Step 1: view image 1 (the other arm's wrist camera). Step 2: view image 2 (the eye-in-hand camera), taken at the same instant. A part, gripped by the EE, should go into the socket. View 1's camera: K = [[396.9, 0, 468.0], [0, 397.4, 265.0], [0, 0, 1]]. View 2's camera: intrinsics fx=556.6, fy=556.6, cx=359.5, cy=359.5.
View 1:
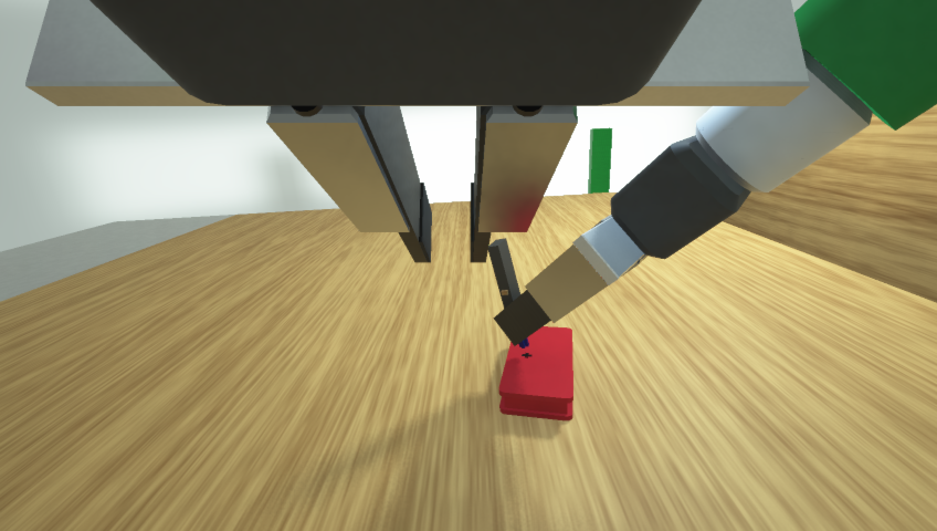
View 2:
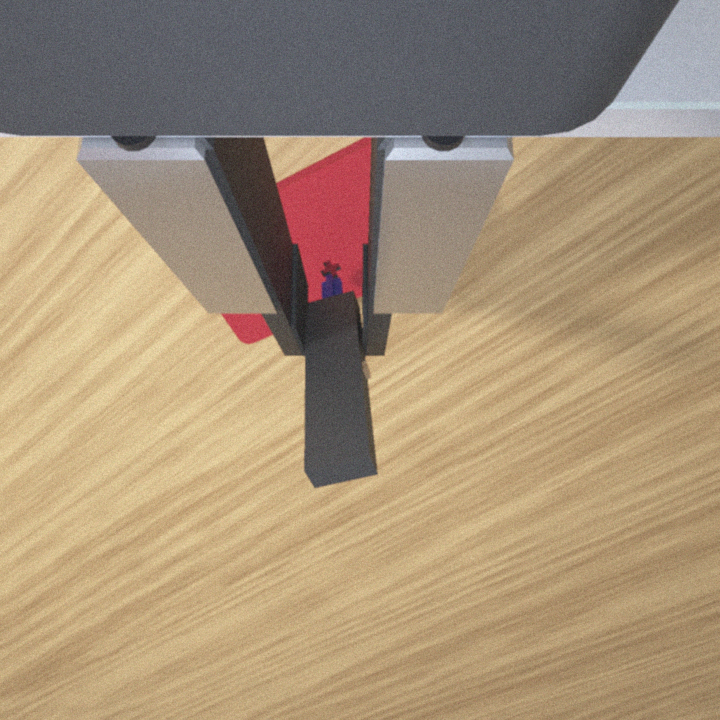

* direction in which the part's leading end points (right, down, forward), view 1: [0.27, 0.93, 0.26]
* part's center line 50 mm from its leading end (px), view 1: (507, 280)

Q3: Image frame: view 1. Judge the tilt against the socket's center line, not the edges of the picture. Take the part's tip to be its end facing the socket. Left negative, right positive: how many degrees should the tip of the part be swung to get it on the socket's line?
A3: -12°

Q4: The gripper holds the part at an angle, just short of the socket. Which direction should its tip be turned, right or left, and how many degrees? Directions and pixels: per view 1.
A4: Left, 12 degrees
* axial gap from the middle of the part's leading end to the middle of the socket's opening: 0.007 m
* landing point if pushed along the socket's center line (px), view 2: (333, 273)
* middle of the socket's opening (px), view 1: (526, 355)

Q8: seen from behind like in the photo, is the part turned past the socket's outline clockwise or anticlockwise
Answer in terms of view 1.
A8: clockwise

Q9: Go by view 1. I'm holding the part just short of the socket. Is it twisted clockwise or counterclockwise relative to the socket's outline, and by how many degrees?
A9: Clockwise, 10 degrees.
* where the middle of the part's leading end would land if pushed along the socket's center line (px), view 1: (524, 355)
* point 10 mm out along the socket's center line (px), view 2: (328, 281)

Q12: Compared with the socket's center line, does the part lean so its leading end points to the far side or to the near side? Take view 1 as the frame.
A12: near side

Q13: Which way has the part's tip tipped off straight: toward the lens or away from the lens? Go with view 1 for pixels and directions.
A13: Toward the lens, by 2°.

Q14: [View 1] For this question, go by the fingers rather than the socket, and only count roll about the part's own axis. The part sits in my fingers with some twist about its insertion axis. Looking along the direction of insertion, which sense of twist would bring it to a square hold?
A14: Clockwise

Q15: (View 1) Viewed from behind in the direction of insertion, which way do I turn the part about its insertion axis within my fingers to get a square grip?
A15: Clockwise
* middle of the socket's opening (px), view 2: (330, 270)
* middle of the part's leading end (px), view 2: (331, 282)

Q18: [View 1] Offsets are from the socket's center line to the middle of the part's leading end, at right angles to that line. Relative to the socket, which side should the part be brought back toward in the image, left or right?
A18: Right

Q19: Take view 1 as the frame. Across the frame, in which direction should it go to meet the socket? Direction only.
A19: right
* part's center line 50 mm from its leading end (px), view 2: (337, 389)
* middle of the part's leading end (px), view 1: (524, 346)
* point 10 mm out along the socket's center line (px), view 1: (526, 342)

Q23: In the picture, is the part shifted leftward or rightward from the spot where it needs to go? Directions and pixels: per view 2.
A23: It's shifted rightward.

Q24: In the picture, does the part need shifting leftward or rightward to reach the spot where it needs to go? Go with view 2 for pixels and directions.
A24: It needs shifting leftward.

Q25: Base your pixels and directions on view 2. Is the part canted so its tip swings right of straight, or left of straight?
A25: Left

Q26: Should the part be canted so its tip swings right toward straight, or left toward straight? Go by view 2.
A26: Right
